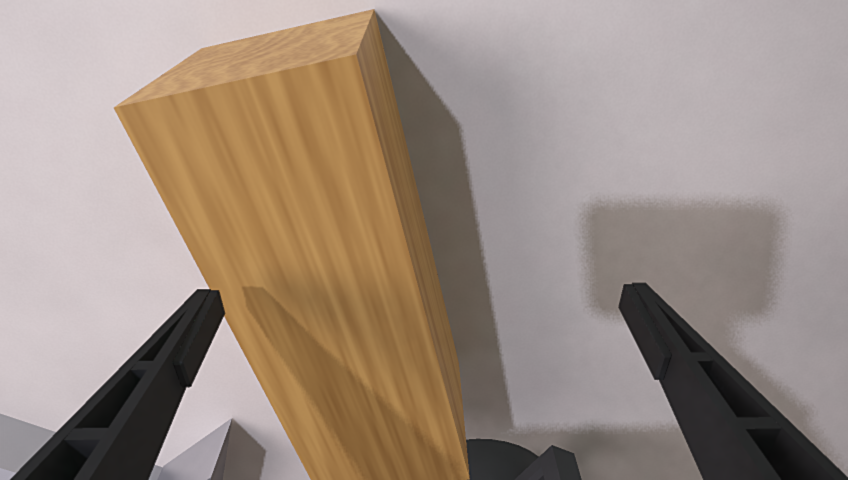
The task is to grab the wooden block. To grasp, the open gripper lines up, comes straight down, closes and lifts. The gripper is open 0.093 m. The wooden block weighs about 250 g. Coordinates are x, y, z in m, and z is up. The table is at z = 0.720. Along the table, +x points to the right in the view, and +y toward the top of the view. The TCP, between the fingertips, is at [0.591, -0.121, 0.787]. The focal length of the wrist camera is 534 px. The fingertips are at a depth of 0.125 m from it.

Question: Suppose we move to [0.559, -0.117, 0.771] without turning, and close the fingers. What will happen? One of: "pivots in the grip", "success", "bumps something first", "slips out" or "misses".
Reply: success

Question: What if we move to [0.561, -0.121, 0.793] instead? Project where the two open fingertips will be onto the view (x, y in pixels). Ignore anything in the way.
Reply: [79, 320] and [497, 314]

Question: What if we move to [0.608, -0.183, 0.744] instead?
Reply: [341, 360] and [597, 356]
